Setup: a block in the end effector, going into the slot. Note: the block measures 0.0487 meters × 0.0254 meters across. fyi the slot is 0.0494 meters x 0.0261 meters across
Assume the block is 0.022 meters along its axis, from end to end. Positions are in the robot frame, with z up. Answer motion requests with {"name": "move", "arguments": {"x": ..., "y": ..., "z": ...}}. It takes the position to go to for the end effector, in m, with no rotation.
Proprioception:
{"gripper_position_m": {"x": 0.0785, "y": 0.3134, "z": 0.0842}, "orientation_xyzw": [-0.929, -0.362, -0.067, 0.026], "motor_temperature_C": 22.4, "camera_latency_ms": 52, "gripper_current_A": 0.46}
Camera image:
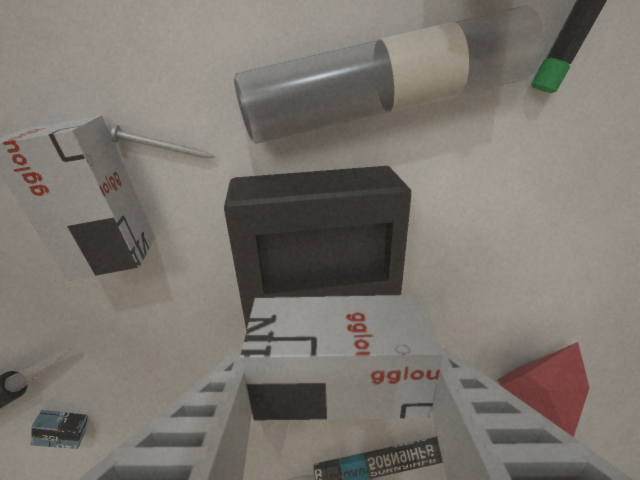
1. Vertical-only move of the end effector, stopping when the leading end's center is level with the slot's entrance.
{"name": "move", "arguments": {"x": 0.0785, "y": 0.3134, "z": 0.0543}}
